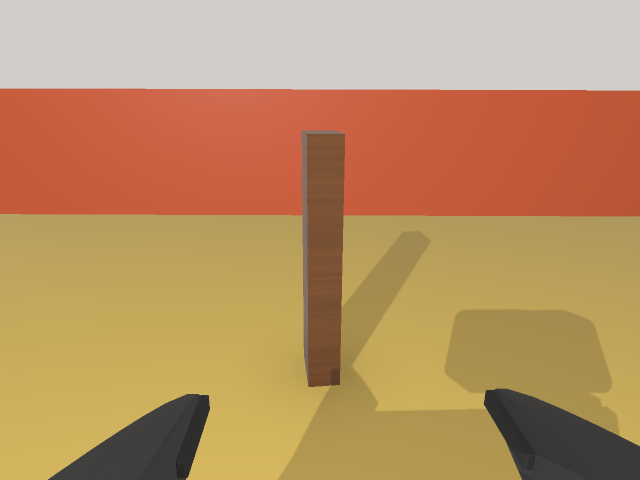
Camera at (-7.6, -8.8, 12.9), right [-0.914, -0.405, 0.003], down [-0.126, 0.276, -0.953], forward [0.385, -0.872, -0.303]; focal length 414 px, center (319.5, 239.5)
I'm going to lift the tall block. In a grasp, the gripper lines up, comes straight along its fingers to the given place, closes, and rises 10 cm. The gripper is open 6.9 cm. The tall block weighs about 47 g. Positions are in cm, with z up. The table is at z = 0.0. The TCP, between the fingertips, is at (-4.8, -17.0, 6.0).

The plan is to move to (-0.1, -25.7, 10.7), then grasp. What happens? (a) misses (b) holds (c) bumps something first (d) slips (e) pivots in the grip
b

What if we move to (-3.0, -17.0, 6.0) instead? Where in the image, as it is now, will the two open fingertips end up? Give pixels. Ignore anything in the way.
(155, 382) and (414, 378)

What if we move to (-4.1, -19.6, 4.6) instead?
(246, 383) and (461, 379)
